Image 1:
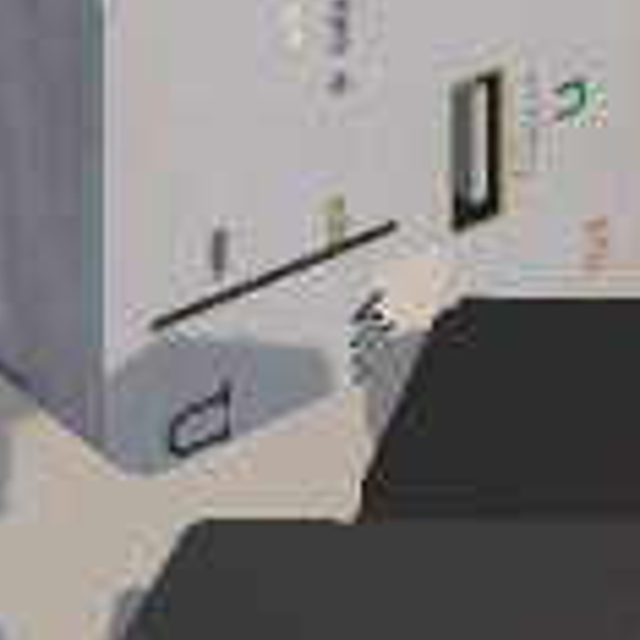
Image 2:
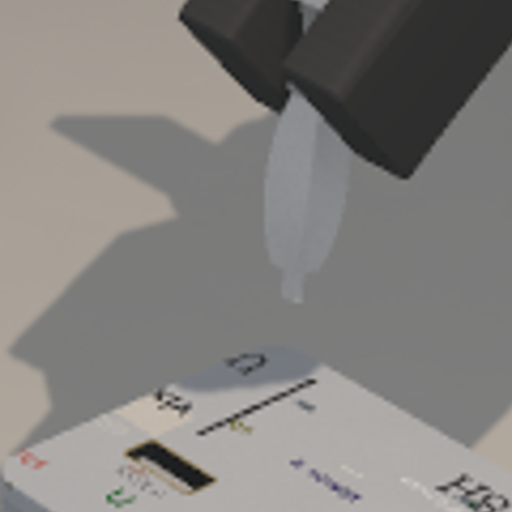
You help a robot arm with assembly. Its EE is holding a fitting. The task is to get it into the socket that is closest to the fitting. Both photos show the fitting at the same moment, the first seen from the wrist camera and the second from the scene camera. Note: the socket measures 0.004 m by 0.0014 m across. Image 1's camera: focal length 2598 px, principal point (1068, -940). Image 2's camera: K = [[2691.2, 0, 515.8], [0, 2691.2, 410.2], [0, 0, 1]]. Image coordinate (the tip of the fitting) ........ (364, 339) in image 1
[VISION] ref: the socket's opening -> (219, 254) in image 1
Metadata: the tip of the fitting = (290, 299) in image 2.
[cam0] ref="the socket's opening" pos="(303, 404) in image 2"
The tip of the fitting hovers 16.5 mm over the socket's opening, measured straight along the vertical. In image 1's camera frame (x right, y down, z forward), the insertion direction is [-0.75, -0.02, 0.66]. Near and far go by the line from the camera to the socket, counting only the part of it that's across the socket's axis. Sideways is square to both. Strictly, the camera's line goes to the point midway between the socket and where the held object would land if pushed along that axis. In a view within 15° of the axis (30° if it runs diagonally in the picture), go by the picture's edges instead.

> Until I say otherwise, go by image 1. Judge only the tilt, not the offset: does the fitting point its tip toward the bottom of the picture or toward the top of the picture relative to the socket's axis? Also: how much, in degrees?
up, 8 degrees
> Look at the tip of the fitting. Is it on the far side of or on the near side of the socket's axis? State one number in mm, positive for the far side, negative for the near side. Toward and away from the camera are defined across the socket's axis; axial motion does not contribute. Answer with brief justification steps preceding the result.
Image 1: tip at (364, 339), socket at (219, 254)
Image 2: tip at (290, 299), socket at (303, 404)
Let g be the gap along the axis, d the offset away from image 1's camera, and s the offset downward in image 1
s ≈ -0.2 mm
In image 1 it looks 12.4 mm out along the axis: 0.63 g + 0.78 d = 12.4
In image 2 it looks 13.8 mm out along the axis: 0.85 g - 0.03 d + 0.53 s = 13.8
Solving: g = 16.5 mm, d = 2.6 mm
So: 2.6
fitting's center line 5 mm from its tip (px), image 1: (394, 371)
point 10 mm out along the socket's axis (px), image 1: (290, 298)
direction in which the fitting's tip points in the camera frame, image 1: [-0.64, -0.08, 0.76]
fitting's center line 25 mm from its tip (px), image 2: (314, 120)
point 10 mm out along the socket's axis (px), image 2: (307, 341)
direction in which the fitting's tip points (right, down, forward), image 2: [-0.16, 0.91, 0.39]
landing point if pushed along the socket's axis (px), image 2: (284, 404)
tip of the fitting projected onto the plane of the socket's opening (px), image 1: (243, 266)
